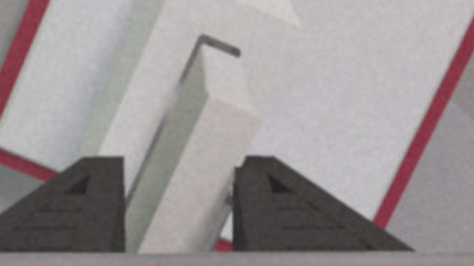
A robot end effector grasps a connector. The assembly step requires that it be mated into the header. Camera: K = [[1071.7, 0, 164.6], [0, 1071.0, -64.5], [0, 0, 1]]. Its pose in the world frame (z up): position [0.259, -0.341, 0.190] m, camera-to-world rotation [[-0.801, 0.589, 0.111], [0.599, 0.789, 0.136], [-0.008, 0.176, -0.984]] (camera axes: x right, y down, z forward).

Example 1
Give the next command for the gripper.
It's lined up and straight, so slide it straight in.
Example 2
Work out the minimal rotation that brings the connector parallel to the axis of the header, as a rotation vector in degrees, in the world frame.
[0, 0, 0]
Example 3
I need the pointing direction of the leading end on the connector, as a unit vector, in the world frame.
[0.00, 0.00, -1.00]
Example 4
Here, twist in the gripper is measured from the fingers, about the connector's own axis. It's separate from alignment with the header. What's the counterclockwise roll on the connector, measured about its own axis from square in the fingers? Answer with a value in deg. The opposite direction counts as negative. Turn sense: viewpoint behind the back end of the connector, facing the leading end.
-24
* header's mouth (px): [178, 136]
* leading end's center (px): [179, 147]
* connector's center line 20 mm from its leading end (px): [180, 217]
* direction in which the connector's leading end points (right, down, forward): [0.01, -0.18, 0.98]
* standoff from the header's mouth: 3.9 mm
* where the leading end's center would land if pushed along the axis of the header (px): [178, 136]
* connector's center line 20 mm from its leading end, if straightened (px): [180, 217]
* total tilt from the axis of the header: 0°
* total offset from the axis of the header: 0.0 mm
